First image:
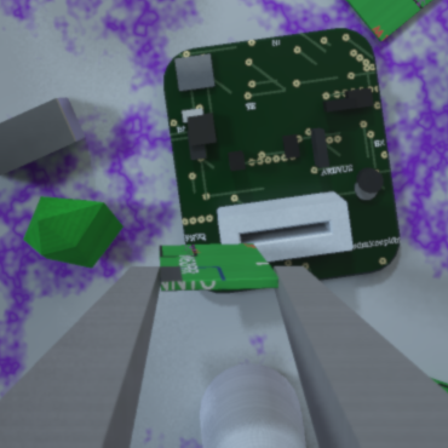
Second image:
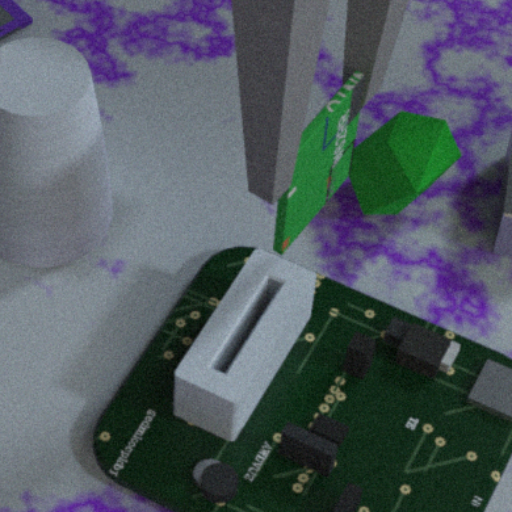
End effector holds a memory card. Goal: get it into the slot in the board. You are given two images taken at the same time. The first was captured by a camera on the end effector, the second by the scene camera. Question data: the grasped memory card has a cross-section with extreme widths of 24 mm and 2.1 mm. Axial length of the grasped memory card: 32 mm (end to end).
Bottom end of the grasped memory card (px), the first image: [206, 248]
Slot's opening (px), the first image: [285, 233]
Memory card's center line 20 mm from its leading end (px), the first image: [214, 269]
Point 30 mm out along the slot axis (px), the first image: [302, 266]
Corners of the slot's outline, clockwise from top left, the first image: [239, 234], [329, 221], [331, 233], [241, 245]
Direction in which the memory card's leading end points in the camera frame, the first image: [-0.09, 0.04, 1.00]
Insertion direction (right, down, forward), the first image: [0.00, 0.00, 1.00]
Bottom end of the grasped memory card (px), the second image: [311, 212]
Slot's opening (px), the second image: [247, 322]
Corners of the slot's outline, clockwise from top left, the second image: [268, 275], [282, 281], [225, 372], [210, 365]
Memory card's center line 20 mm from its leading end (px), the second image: [319, 152]
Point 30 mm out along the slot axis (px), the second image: [256, 227]
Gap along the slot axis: 12.8 mm
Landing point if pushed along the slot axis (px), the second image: [306, 252]
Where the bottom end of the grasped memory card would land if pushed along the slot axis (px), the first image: [206, 235]
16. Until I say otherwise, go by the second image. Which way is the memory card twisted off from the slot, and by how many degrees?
Clockwise, 8°
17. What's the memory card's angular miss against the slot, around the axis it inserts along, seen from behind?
8 degrees clockwise
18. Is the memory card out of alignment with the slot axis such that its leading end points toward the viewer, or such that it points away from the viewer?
Away
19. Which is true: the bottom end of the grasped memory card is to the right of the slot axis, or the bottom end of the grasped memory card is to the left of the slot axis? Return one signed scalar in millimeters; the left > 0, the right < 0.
-9.9
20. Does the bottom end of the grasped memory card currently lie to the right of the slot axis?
Yes
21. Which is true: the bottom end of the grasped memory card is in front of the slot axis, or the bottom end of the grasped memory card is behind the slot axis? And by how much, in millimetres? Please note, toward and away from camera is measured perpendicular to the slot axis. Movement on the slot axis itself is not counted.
19.3 mm behind
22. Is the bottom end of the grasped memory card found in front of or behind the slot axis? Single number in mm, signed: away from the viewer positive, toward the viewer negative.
19.3
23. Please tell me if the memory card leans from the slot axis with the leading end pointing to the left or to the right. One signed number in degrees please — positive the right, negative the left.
0
